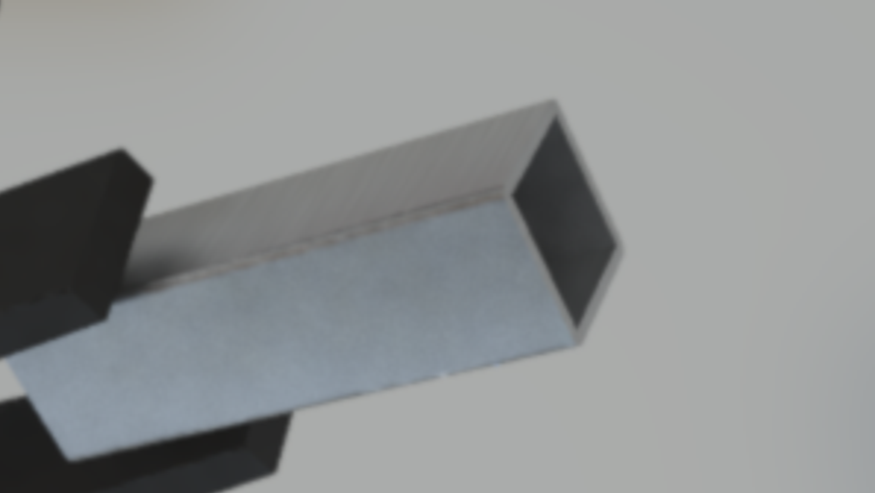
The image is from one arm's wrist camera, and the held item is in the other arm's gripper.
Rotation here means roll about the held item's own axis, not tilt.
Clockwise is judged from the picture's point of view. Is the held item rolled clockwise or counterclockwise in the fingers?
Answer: Clockwise
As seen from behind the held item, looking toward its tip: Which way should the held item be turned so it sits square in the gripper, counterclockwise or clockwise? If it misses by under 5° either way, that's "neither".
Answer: Clockwise
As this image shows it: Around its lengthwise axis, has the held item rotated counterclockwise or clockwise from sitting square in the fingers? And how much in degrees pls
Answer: Clockwise, 17°
